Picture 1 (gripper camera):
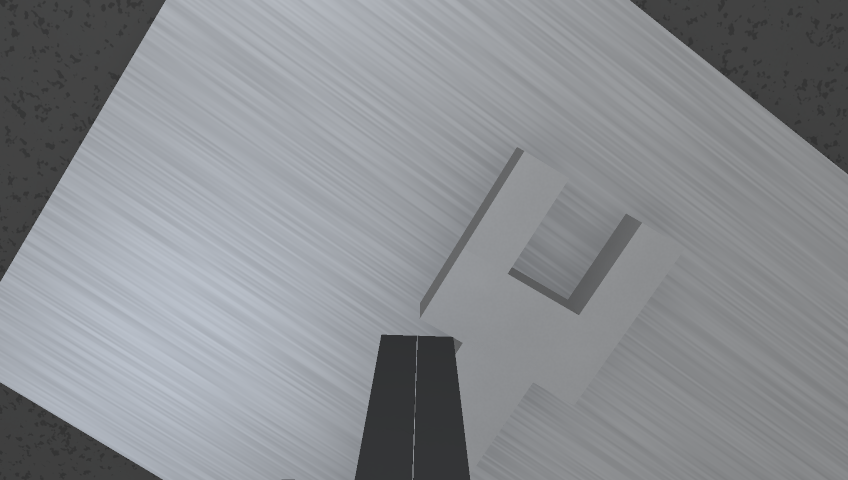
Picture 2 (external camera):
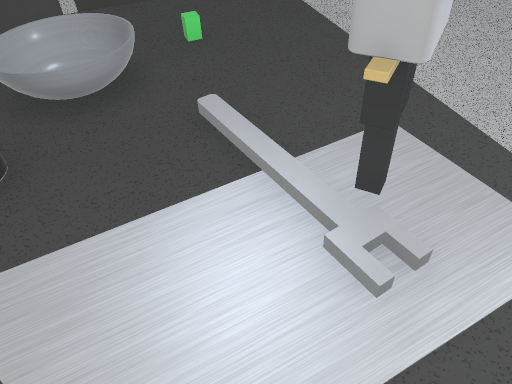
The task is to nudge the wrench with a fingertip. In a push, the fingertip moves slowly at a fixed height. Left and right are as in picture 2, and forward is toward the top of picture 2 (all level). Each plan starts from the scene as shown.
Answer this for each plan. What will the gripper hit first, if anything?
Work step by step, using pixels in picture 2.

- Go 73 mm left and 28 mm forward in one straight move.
Path of the gripper's tip: [370, 184] to [274, 164]
Height above the table: 32 mm to 32 mm
Nothing is in the way.
Answer: Nothing

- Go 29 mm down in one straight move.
Path of the gripper's tip: [370, 184] to [365, 211]
Height above the table: 32 mm to 3 mm
After 19 mm, a finger hits the wrench at [377, 206].
Answer: The wrench

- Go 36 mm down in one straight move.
Path of the gripper's tip: [370, 184] to [363, 217]
Height above the table: 32 mm to -4 mm
After 19 mm, a finger hits the wrench at [377, 206].
Answer: The wrench

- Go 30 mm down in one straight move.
Path of the gripper's tip: [370, 184] to [364, 212]
Height above the table: 32 mm to 2 mm
After 19 mm, a finger hits the wrench at [377, 206].
Answer: The wrench
